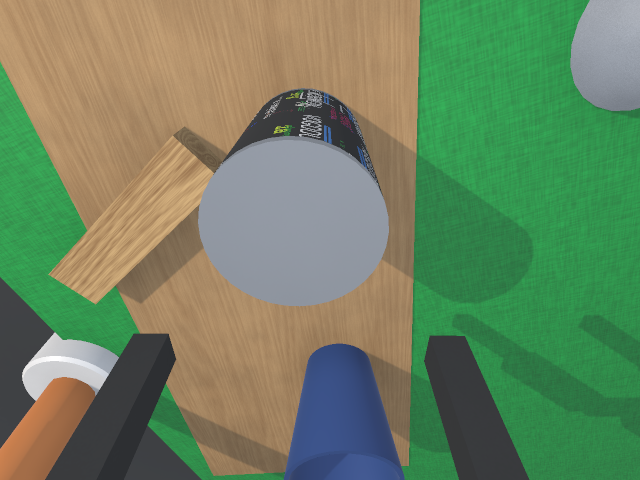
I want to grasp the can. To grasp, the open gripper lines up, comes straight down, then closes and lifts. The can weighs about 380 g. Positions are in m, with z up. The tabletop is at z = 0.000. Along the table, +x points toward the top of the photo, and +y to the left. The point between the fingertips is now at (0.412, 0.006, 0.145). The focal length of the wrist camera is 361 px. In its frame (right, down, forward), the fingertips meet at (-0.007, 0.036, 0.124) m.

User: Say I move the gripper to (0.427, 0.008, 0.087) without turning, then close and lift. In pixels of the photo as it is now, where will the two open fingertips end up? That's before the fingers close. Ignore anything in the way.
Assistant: (206, 223) and (395, 224)

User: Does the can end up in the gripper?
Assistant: Yes
